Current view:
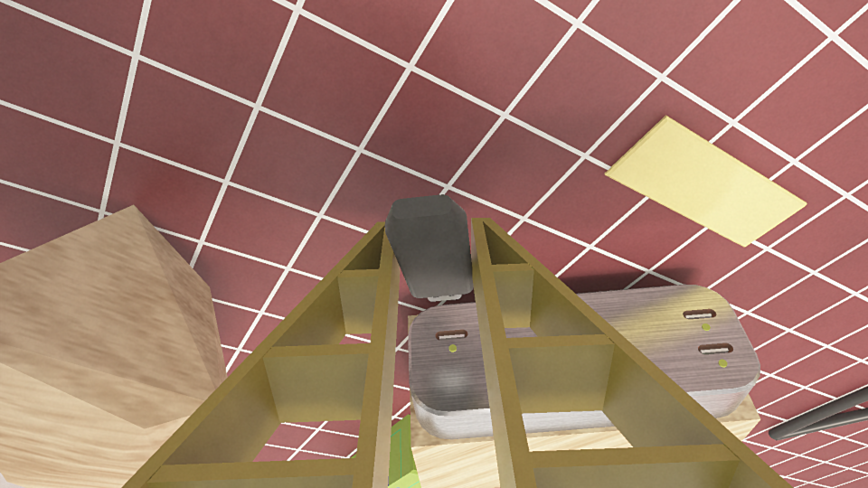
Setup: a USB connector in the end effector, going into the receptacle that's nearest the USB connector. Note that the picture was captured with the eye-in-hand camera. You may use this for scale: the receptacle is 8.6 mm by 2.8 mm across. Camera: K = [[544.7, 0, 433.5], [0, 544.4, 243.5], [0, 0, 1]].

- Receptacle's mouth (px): (451, 334)
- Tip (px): (444, 295)
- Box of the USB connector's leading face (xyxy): [427, 289, 461, 301]
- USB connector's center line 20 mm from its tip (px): (436, 263)
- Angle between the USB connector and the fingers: 57°
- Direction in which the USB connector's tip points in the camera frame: [0.10, 0.42, 0.90]
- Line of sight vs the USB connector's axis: 20°
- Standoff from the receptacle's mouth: 17.7 mm
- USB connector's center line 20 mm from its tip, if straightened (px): (439, 239)
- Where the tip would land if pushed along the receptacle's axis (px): (448, 336)
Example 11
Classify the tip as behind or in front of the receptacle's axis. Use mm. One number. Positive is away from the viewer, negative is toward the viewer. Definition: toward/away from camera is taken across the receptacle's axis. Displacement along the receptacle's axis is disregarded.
-0.3
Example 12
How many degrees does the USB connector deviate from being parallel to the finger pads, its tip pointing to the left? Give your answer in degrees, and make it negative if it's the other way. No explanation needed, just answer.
-5
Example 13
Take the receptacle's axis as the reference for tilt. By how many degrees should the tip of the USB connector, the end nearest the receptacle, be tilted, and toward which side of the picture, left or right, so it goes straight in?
3° to the left
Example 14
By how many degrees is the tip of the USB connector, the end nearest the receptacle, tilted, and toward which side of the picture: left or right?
3° to the right
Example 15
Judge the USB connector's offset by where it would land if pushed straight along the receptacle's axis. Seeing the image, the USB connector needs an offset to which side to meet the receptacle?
The right
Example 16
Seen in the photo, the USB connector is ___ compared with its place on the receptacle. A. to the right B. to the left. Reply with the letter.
B
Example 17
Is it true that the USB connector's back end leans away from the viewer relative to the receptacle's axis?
No
